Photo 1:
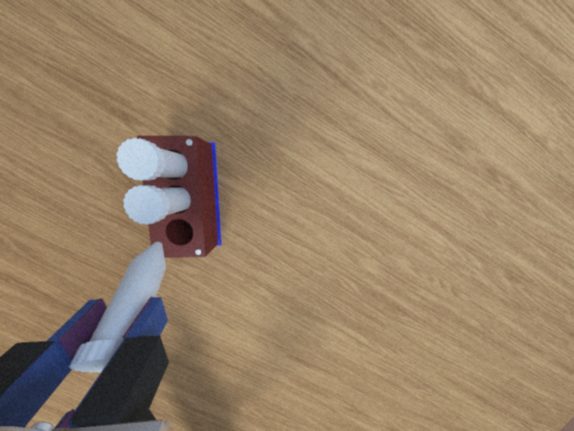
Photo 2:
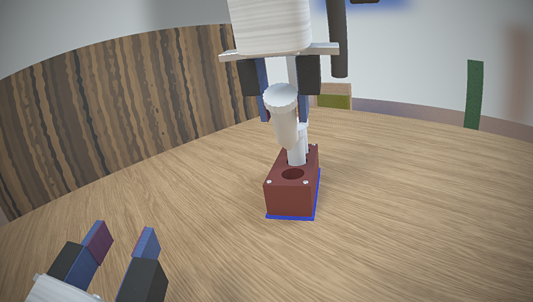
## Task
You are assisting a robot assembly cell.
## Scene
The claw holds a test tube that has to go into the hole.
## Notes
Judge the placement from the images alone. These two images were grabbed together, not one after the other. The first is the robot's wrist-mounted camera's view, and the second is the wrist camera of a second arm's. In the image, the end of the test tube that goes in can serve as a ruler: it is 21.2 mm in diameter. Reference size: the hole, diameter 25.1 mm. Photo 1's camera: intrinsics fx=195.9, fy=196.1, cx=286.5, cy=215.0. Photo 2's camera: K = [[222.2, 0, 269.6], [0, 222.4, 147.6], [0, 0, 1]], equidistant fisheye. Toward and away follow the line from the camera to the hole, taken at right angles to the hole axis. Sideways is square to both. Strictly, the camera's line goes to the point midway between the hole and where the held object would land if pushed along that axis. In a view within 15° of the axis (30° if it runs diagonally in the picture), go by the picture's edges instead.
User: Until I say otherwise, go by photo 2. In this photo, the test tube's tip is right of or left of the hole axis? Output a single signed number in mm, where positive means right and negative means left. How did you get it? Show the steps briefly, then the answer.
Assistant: Tip at (289, 148), hole at (292, 173)
Gap along the axis ≈ 30.0 mm
Pushed straight in, it lands at (291, 174)
Its miss has a component of 1.1 px left
Scale that way ≈ 0.94 px/mm
Offset = 1.1 / 0.94 = 1.2 mm
=> -1.2
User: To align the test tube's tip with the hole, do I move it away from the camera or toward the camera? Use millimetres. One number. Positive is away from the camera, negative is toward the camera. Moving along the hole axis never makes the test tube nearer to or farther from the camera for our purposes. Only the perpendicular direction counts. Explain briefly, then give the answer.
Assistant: Photo 2: tip at (289, 148), hole at (292, 173)
Photo 1: tip at (158, 244), hole at (179, 232)
Let g be the gap along the axis, d the offset away from photo 2's camera, and s the offset to the right in photo 2
s ≈ -1.2 mm
In photo 2 it looks 25.7 mm out along the axis: 0.87 g + 0.49 d = 25.7
In photo 1 it looks 0.7 mm across the axis (down is positive): -0.97 d + 0.24 s = 0.7
Solving: g = 30.1 mm, d = -1.0 mm
=> +1.0
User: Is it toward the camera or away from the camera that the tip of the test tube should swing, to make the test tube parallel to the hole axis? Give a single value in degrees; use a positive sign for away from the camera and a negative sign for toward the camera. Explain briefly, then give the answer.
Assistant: If it were straight, the test tube would be seen about 67° from end-on
It's seen about 33° from end-on
Its tail end leans 67 - 33 = 34° toward the camera, so its tip points away from the camera
=> -34
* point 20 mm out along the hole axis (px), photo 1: (166, 238)
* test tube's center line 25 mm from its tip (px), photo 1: (145, 273)
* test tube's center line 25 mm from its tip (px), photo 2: (286, 133)
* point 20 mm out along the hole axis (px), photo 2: (291, 156)
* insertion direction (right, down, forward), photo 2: [0.13, 0.92, 0.37]
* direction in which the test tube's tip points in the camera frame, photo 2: [0.16, 0.54, 0.83]
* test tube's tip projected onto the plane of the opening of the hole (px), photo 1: (178, 233)
